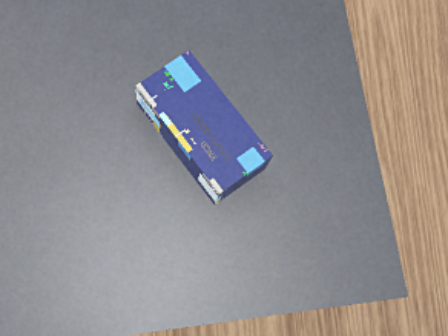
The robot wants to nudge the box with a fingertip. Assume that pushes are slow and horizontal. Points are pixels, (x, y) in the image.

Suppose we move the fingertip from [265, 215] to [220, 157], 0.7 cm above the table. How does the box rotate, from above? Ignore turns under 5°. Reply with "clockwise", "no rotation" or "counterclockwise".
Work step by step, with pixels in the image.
In the image, it goes mostly up.
The center of mass is at [201, 128].
The push's line passes through the center of mass.
Pushing up, through the center of mass, slides it with almost no turn.
Answer: no rotation
